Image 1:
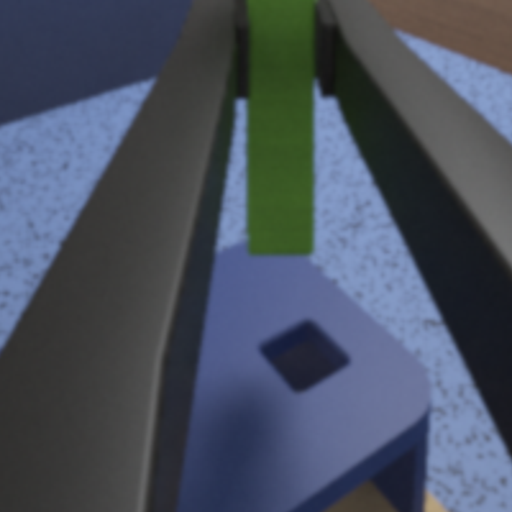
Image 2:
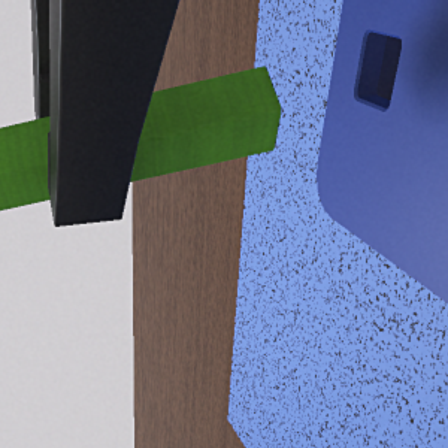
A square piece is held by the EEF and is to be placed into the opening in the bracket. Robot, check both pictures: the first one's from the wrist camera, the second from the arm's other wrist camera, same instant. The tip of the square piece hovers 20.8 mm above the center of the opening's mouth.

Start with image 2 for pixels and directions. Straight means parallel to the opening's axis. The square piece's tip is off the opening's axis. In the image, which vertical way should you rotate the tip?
Down

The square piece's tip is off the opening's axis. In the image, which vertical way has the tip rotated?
Up

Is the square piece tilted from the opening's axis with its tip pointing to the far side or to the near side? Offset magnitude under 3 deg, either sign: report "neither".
near side

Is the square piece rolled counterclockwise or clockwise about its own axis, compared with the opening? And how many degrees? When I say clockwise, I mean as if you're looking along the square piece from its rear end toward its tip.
clockwise, 32 deg

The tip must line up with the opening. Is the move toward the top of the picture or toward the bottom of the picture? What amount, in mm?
up, 5 mm

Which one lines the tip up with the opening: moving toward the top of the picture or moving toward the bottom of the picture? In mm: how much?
up, 5 mm

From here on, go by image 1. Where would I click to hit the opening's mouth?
(303, 353)

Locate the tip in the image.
(278, 240)

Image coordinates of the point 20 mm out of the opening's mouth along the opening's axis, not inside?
(304, 254)

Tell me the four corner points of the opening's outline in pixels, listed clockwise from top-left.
(257, 346), (309, 318), (351, 361), (297, 393)

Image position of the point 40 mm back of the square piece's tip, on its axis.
(279, 11)

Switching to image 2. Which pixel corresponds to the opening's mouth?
(376, 70)

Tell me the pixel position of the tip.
(270, 108)

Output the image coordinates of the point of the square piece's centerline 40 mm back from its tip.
(57, 157)

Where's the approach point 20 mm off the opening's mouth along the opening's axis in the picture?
(272, 80)

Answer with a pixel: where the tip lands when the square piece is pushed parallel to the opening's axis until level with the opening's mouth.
(377, 98)

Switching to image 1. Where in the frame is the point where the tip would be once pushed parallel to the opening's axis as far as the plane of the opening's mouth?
(278, 342)
